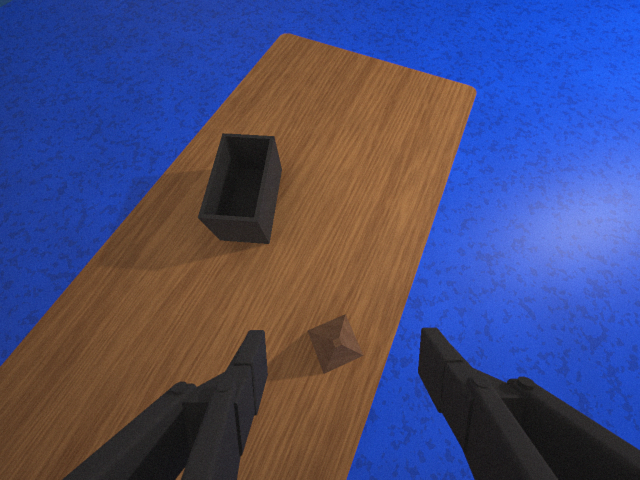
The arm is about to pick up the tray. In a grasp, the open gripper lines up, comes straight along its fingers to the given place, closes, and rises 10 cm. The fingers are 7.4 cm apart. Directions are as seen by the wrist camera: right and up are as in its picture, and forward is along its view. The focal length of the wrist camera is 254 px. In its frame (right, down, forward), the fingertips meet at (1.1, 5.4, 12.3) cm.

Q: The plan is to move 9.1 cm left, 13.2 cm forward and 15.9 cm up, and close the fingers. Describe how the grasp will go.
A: It's held firmly, and lifts cleanly.
